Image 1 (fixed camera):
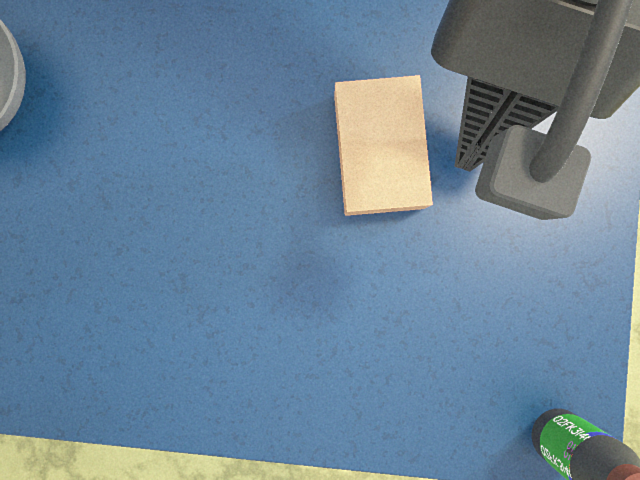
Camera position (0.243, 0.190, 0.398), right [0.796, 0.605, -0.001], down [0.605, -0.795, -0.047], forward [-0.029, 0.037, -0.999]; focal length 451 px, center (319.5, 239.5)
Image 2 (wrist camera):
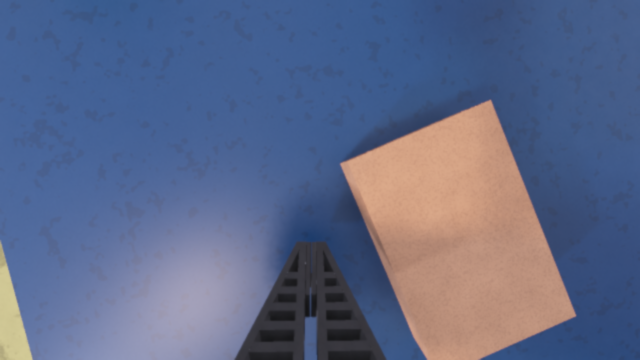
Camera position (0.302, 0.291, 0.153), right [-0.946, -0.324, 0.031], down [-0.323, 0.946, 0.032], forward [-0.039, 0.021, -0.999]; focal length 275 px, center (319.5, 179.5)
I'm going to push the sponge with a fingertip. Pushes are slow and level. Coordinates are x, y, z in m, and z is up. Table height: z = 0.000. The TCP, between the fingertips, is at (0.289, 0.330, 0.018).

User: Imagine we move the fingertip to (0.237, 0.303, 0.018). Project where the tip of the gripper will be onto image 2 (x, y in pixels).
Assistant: (428, 235)

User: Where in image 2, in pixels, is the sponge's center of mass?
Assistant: (447, 232)

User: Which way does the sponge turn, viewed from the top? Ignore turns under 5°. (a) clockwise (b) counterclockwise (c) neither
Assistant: c

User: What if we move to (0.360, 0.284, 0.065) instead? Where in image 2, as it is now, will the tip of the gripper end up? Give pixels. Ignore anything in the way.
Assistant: (141, 89)

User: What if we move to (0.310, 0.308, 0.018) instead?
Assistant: (286, 198)

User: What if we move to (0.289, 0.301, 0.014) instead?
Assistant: (329, 196)
